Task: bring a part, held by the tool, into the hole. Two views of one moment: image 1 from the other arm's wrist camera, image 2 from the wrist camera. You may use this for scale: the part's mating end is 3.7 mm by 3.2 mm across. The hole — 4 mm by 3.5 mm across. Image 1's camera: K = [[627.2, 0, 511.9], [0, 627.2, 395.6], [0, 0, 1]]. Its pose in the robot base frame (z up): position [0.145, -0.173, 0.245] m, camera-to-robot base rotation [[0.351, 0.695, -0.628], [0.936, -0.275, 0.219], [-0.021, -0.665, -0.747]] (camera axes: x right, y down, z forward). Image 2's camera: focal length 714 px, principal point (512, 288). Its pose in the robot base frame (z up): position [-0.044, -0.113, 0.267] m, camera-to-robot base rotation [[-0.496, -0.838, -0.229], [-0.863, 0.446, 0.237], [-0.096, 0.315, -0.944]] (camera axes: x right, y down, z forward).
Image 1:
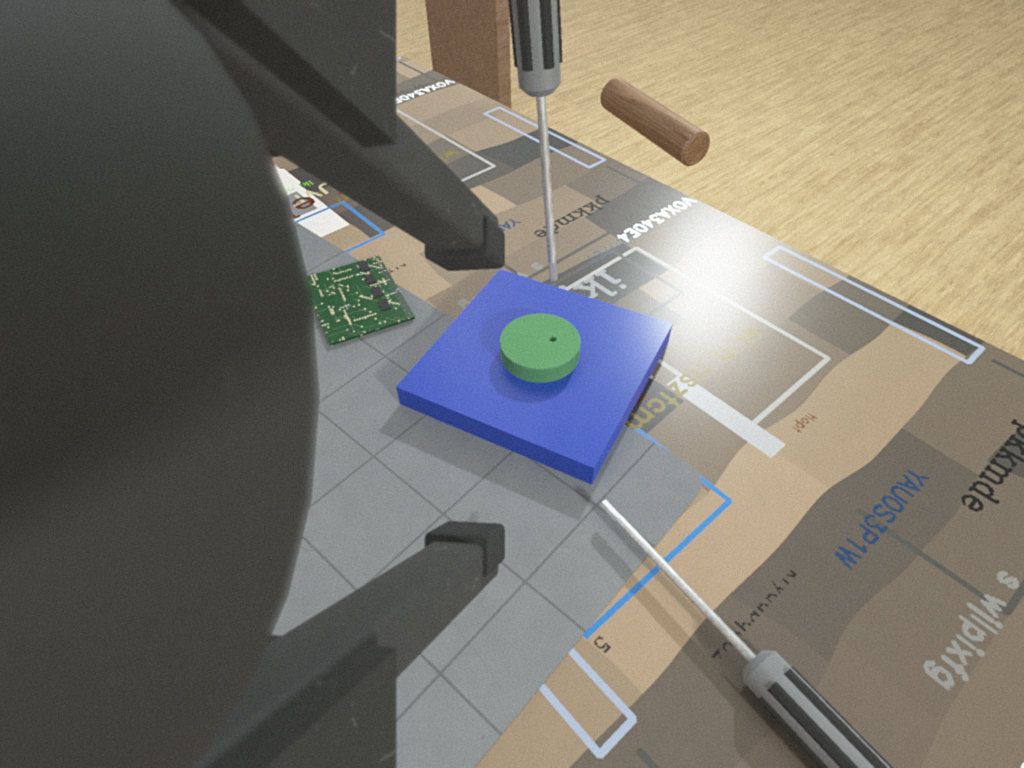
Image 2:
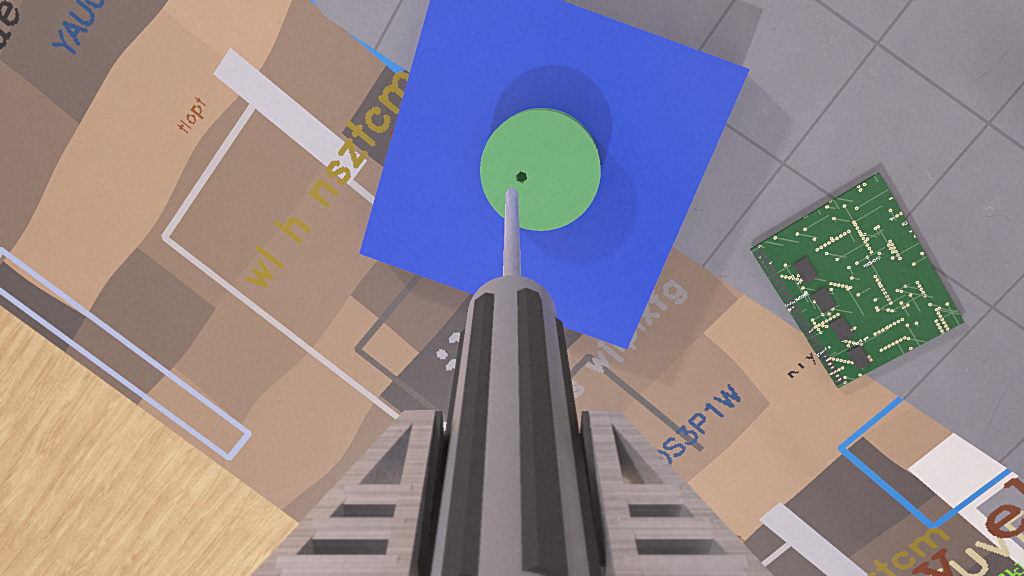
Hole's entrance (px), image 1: (552, 338)
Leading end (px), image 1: (553, 279)
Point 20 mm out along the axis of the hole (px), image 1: (553, 308)
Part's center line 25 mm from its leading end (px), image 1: (550, 231)
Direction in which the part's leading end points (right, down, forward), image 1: [0.10, 0.72, 0.69]
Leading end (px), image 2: (512, 193)
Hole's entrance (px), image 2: (521, 177)
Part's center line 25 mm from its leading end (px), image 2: (512, 218)
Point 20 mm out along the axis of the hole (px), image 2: (516, 187)
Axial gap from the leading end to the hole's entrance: 39 mm
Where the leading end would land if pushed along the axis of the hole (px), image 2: (523, 171)
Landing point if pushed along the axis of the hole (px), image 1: (551, 341)

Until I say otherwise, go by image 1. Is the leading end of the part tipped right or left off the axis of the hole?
Right

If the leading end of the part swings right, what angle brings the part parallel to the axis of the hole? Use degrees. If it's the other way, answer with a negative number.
-5.1

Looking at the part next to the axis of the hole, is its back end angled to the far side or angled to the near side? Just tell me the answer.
Far side

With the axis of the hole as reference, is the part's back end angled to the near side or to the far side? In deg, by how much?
4.4 degrees to the far side

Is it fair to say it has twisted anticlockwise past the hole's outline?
Yes

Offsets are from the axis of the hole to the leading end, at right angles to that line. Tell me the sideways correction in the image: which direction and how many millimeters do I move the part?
Right, 1 mm

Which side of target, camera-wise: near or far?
Near.

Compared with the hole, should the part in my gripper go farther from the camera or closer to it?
It should go farther from the camera.

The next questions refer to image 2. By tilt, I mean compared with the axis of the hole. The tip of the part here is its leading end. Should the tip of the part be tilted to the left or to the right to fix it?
The tip should be tilted to the right.

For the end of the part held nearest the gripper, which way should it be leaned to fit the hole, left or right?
left

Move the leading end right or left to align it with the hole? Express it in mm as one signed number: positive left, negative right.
0
